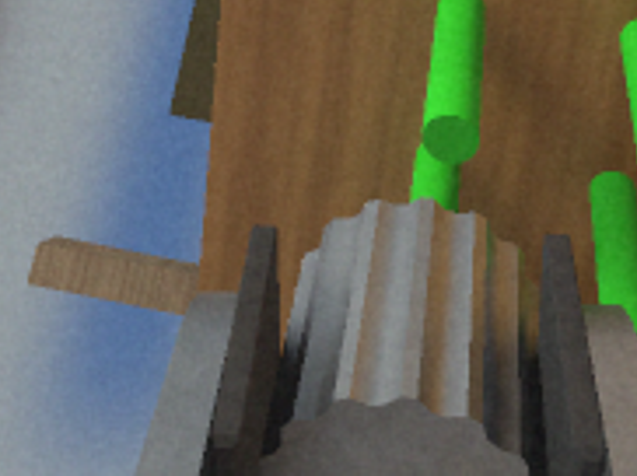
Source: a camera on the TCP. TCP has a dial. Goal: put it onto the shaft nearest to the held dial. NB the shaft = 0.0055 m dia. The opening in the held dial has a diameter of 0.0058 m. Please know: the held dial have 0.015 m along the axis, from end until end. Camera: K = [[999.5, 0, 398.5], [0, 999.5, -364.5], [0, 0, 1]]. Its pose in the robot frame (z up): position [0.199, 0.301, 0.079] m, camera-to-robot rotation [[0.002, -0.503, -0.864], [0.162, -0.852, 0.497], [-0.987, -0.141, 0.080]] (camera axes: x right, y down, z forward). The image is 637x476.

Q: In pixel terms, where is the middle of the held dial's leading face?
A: (418, 297)
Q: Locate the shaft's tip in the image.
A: (450, 139)
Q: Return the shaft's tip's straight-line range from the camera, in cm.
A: 10.8 cm
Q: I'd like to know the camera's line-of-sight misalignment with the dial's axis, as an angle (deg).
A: 48
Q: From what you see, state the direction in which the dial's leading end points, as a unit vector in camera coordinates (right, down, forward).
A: [0.10, -0.24, 0.96]
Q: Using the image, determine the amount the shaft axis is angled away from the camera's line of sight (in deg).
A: 41
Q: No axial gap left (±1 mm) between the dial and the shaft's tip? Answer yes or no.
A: no
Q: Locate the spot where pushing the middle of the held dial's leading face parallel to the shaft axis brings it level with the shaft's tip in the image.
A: (438, 107)
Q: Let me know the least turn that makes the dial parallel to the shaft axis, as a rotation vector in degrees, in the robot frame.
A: [0, 0, 0]
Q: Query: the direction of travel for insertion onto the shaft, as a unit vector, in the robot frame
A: [-0.71, 0.71, 0.00]
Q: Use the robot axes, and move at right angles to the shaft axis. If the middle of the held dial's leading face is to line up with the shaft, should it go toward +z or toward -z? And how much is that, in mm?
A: 2 mm -z
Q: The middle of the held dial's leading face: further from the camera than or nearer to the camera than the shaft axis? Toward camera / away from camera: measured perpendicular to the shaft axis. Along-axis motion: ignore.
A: nearer
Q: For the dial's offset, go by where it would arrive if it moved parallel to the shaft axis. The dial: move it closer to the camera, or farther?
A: Farther
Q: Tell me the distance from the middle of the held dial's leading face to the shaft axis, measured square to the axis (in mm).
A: 4
